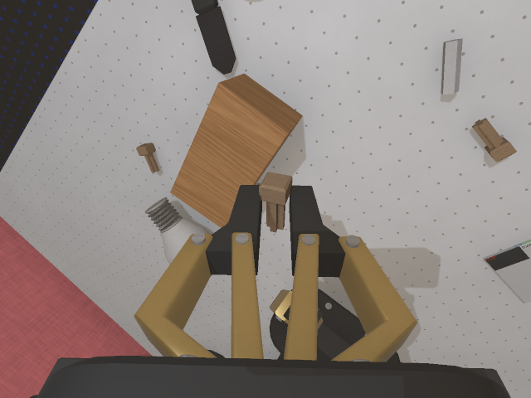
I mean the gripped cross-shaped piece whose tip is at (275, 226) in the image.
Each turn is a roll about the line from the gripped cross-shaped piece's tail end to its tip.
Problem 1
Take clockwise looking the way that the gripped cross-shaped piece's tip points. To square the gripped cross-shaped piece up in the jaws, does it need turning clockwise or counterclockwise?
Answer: counterclockwise
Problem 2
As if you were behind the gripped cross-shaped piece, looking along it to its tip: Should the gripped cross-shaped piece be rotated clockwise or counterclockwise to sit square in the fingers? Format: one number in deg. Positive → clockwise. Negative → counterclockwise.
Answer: -16
